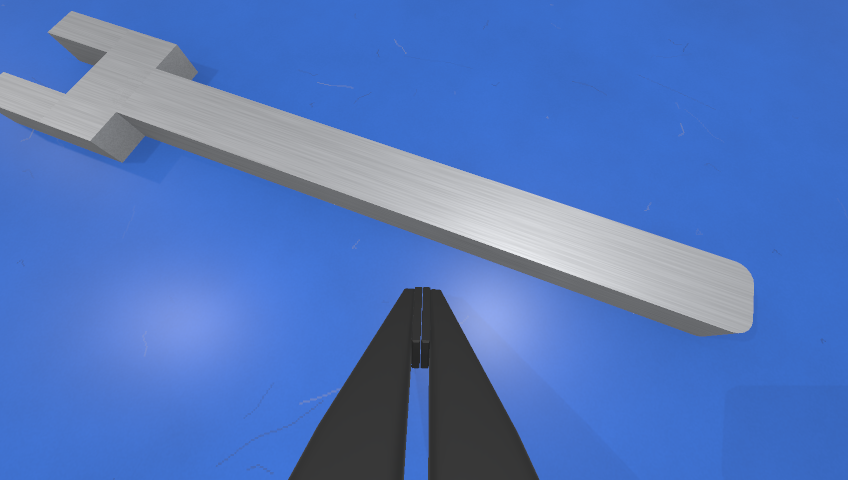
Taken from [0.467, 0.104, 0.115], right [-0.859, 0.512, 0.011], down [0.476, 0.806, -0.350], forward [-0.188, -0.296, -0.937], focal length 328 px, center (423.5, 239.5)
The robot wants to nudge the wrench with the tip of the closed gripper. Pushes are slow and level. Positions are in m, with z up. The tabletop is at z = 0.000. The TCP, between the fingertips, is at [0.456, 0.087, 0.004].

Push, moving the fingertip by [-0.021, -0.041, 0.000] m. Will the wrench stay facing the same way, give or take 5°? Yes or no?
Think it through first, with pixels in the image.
The push goes from [422, 299] to [415, 179].
In the image, it goes mostly up.
The center of mass is at [312, 159].
The push's line passes right of the center of mass.
Pushing up, right of the center of mass, turns it counterclockwise.
Answer: No
